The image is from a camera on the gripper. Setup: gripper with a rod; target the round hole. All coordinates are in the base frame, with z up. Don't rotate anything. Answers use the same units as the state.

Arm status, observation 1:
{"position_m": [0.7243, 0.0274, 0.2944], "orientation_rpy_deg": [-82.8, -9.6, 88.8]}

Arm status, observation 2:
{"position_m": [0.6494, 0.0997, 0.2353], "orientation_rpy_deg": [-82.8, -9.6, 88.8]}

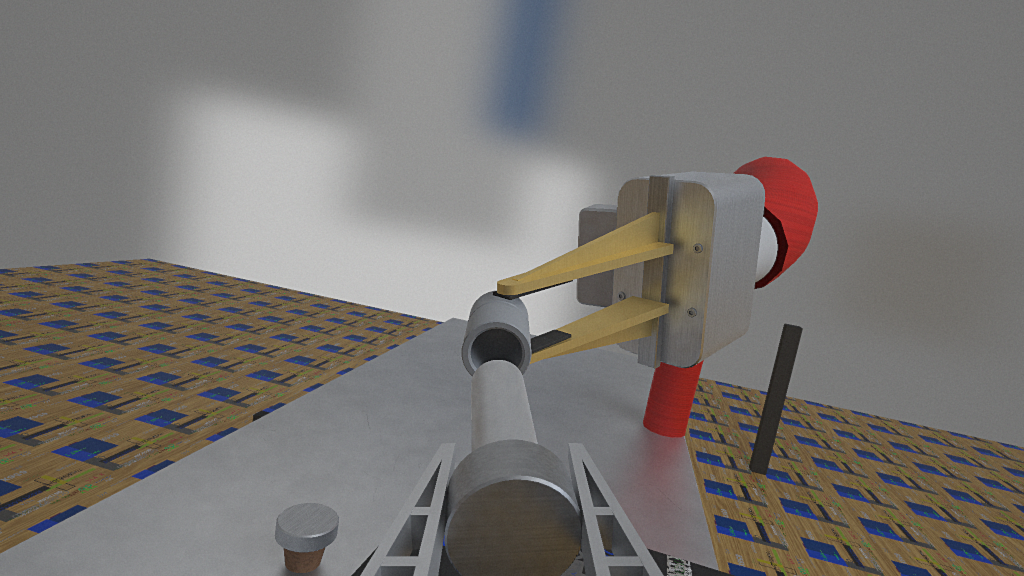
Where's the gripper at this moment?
[0.6494, 0.0997, 0.2353]
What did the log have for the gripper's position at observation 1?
[0.7243, 0.0274, 0.2944]
